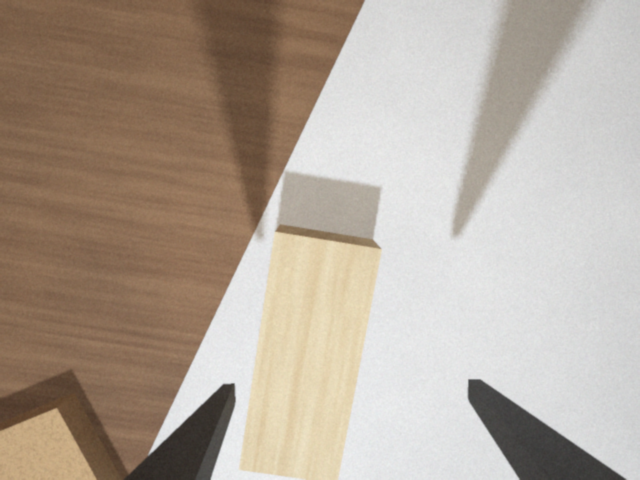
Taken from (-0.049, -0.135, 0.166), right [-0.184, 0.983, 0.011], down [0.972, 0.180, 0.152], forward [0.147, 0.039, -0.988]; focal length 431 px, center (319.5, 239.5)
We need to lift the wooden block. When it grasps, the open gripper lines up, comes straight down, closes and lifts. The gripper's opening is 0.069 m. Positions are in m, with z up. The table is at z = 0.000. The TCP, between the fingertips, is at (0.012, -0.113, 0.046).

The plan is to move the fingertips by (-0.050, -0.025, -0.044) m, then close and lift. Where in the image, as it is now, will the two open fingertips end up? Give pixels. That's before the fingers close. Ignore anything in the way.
(212, 201) and (394, 198)

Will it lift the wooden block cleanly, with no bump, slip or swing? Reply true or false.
false

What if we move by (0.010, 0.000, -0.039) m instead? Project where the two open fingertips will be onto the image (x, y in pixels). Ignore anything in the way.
(249, 364) and (426, 362)

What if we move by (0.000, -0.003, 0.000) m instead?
(225, 390) and (457, 386)

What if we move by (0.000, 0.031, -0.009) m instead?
(335, 394) and (550, 390)

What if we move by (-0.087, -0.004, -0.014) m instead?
(276, 99) and (506, 97)

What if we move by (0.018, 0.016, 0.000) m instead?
(279, 456) and (505, 452)

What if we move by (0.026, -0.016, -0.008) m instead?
(178, 446) and (392, 442)

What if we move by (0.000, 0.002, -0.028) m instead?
(254, 353) and (444, 350)
